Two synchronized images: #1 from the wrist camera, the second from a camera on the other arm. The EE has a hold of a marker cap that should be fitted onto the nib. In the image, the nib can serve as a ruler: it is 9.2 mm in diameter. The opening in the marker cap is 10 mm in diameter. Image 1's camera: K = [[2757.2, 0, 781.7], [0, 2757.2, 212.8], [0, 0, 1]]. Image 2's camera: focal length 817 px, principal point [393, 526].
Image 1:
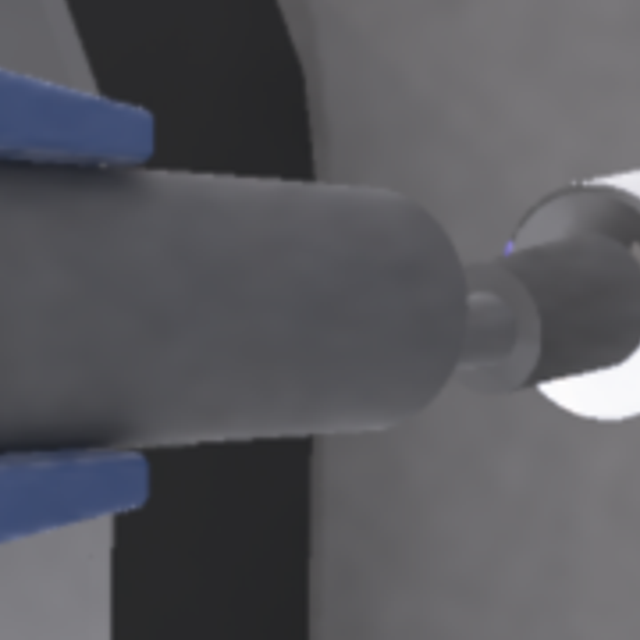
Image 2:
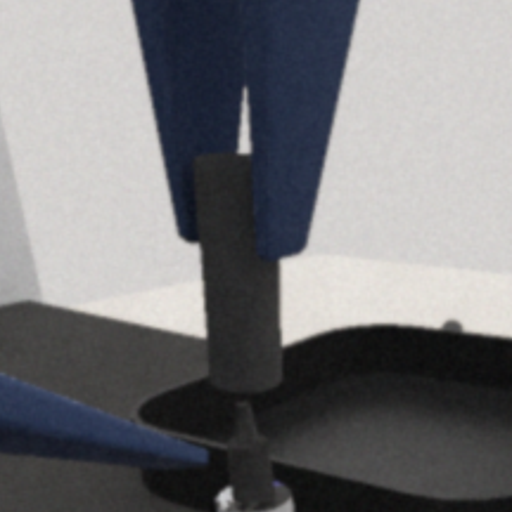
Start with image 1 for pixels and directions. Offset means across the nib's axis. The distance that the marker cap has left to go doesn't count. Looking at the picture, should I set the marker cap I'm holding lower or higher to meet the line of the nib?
lower

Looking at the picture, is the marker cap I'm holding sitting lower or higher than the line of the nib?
higher

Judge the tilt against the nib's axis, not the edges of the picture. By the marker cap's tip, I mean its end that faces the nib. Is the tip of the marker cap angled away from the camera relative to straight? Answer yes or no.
yes

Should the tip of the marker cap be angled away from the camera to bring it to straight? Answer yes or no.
no

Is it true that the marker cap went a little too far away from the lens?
No

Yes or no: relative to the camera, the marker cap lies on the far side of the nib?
No

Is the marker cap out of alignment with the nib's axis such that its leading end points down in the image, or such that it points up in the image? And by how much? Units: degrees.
7.3 degrees down

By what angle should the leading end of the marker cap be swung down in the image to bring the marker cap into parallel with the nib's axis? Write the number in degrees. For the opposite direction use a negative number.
-7.3
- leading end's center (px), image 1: [366, 308]
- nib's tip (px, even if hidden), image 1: [406, 349]
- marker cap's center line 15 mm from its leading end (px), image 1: [205, 307]
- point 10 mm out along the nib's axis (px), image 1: [299, 377]
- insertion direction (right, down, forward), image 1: [0.49, -0.11, 0.87]
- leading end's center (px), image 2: [246, 378]
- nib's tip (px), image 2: [242, 403]
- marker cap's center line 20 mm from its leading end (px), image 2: [241, 275]
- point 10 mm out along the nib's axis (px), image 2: [236, 354]
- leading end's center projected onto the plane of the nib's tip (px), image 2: [249, 409]
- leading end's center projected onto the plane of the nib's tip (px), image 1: [432, 293]

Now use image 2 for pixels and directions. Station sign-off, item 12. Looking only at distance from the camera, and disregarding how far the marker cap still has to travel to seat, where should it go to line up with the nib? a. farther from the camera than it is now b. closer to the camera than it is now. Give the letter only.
a

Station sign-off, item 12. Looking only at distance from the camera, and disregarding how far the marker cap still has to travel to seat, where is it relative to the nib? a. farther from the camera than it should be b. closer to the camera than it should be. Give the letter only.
b

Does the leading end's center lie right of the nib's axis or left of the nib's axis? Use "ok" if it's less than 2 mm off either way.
ok

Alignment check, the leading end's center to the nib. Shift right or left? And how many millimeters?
1.3 mm left
